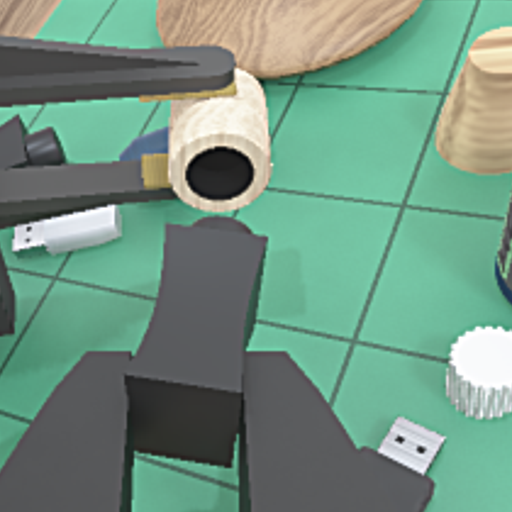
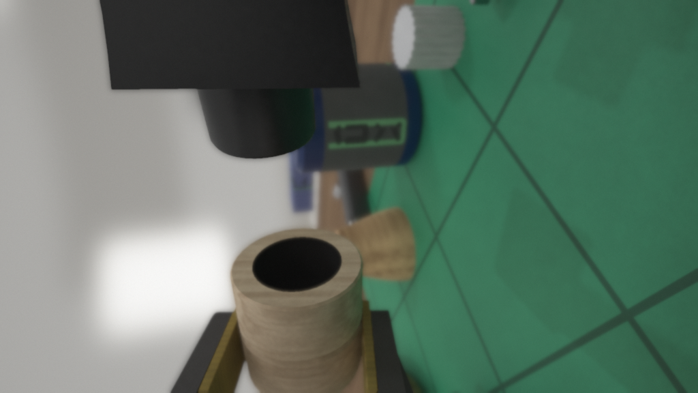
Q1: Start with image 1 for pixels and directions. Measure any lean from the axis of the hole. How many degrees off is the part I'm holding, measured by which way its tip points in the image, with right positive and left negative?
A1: 10°
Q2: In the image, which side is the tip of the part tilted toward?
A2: Right
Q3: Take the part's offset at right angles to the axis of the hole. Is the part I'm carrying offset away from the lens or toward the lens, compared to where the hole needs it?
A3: It's offset toward the lens.
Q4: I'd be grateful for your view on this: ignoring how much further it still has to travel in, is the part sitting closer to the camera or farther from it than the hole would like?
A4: closer
